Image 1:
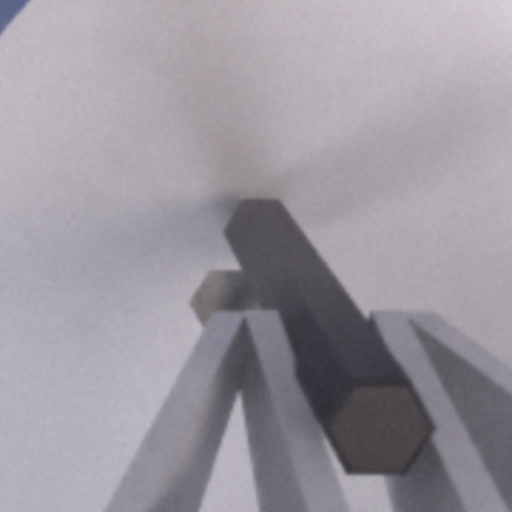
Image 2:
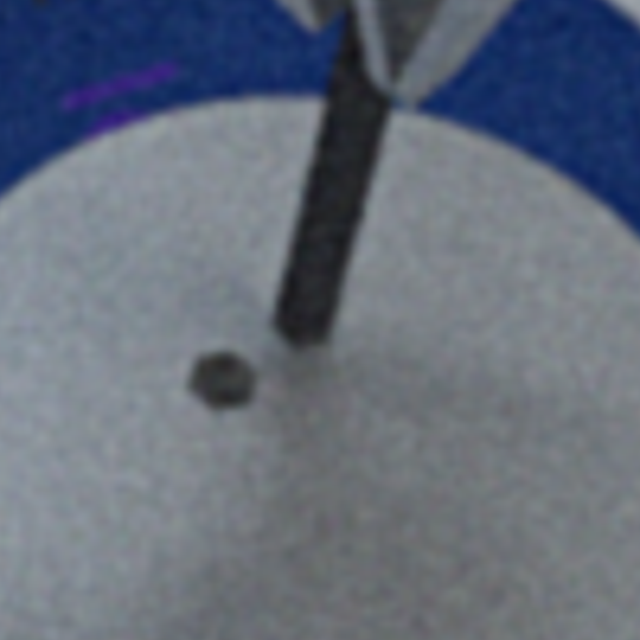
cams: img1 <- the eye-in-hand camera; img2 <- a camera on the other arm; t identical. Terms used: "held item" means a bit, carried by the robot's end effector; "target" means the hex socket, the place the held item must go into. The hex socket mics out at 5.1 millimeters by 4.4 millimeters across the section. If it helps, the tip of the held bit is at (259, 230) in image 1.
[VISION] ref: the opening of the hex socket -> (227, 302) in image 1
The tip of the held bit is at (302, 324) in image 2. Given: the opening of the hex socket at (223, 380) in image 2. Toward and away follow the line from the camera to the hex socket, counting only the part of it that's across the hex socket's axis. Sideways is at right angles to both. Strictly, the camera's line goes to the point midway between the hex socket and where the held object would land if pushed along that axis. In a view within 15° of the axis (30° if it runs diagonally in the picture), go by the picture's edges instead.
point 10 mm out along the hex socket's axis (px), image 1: (245, 357)
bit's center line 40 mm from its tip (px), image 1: (354, 388)
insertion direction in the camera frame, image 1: [0.00, -0.39, 0.92]
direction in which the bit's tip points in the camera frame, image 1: [0.02, -0.26, 0.97]
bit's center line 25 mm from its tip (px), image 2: (365, 76)
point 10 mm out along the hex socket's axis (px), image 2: (232, 303)
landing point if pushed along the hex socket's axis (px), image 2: (299, 344)
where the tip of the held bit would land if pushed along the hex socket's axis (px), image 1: (254, 218)

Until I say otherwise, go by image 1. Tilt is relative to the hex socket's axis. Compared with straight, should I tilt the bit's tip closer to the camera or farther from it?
Closer to the camera.

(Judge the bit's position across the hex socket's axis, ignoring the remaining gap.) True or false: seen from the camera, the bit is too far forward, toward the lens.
True

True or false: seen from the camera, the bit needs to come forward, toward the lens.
False

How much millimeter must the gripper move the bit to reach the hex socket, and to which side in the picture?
3.5 mm to the left

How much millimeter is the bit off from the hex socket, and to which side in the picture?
3.5 mm to the right
